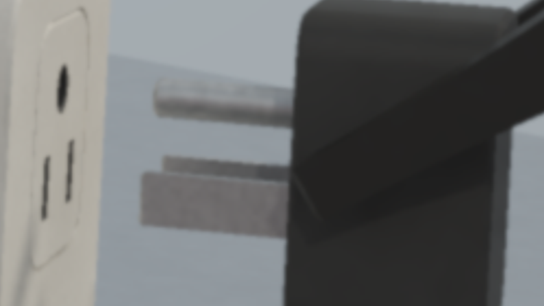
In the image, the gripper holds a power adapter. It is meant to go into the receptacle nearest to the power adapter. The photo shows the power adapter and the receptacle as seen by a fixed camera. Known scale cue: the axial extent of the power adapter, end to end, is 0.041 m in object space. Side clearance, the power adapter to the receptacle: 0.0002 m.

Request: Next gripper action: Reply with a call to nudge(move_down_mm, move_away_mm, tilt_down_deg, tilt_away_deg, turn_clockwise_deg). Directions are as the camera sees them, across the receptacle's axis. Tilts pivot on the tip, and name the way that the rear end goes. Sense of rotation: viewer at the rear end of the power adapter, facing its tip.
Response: nudge(0.0, -0.1, 0, 0, 0)
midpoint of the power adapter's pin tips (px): (153, 145)
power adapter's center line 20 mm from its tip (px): (319, 160)
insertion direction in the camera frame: [-0.97, -0.06, 0.23]
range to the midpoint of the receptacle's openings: 37.5 cm
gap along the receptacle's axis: 11.5 mm
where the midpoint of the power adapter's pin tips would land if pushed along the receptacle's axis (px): (60, 137)
